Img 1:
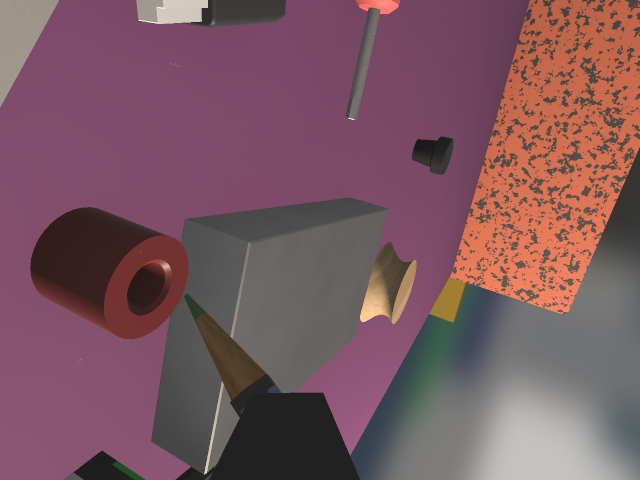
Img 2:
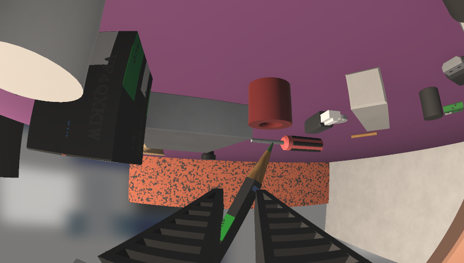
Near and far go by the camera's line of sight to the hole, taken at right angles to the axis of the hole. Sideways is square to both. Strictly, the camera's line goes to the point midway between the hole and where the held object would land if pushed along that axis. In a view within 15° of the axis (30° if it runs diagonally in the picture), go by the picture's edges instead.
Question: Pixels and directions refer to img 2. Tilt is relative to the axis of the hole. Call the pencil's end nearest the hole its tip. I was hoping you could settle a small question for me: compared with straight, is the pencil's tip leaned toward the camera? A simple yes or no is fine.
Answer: No

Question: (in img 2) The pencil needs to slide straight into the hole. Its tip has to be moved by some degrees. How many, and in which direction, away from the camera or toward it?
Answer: 21 degrees, toward the camera.

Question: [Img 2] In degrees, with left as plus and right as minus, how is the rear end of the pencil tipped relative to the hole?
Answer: +23°

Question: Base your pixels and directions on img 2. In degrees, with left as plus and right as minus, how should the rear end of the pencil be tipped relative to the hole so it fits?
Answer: -23°

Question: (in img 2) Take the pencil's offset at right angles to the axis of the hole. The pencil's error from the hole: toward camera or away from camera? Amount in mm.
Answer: Away from camera, 1.2 mm.

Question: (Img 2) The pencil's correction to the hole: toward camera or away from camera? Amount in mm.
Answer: Toward camera, 1.2 mm.

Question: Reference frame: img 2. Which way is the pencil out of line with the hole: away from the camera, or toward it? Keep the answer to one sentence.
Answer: It is out of line away from the camera.

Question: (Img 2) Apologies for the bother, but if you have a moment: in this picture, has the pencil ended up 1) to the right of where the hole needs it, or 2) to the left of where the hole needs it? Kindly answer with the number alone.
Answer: 1

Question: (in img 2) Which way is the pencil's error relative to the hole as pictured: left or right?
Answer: Right
